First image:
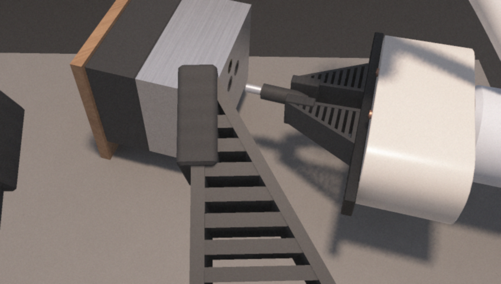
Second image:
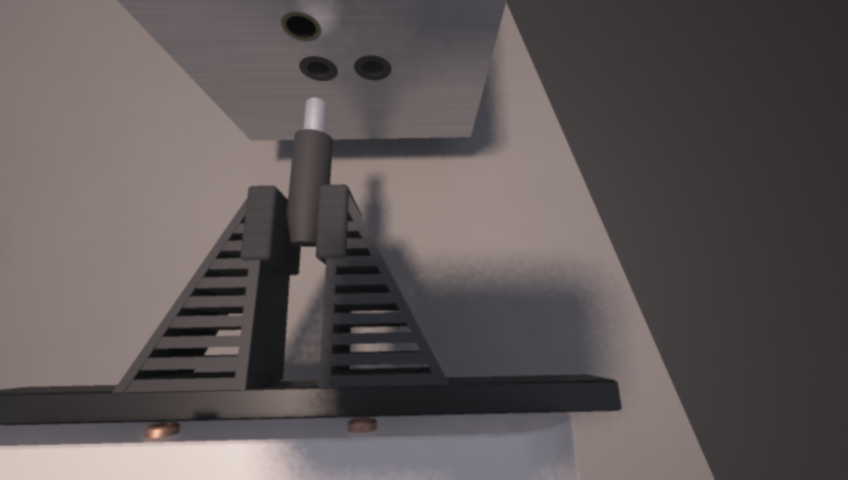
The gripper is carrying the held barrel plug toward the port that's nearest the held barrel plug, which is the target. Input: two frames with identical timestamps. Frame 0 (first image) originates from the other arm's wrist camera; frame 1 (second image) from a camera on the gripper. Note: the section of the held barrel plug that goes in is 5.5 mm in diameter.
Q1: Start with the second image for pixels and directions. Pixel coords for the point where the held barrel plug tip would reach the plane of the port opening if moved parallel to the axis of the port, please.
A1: x=318, y=69
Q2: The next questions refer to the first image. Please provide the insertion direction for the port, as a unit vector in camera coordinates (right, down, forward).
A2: [-0.96, -0.23, 0.14]
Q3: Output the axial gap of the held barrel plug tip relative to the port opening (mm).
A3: 9.9
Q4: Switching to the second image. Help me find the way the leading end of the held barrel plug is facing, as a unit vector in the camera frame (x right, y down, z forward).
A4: [0.00, -0.97, 0.24]
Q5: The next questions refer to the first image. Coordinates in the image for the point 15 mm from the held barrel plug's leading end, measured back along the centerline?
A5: x=268, y=92
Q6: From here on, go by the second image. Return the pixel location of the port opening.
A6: x=318, y=69
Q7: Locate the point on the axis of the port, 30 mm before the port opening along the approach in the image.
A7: x=314, y=172
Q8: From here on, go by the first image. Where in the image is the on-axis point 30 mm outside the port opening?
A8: x=277, y=94
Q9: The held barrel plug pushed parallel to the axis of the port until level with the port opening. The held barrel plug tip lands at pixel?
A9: x=229, y=83
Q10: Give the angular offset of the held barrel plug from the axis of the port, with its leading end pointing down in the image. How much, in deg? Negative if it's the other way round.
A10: 0.1
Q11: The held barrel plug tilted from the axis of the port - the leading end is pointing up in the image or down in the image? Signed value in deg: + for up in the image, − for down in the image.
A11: -0.1
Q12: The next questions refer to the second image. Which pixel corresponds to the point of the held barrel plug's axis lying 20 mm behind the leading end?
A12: x=311, y=171
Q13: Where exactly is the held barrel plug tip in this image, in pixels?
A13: x=317, y=101
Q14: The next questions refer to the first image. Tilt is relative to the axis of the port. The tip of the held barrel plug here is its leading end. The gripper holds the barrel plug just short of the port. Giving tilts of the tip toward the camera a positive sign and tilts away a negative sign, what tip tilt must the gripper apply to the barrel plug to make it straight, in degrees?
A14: +2.2°
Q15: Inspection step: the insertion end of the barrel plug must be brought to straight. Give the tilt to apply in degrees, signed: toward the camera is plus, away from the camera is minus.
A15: 2.2°
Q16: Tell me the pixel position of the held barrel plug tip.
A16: x=245, y=87
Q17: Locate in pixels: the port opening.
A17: x=229, y=83
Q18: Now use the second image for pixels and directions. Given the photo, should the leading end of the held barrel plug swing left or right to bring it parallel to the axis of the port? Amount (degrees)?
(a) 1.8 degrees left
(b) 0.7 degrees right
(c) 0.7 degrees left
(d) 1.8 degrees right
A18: a
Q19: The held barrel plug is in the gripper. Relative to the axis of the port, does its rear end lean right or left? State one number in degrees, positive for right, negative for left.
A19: -1.8
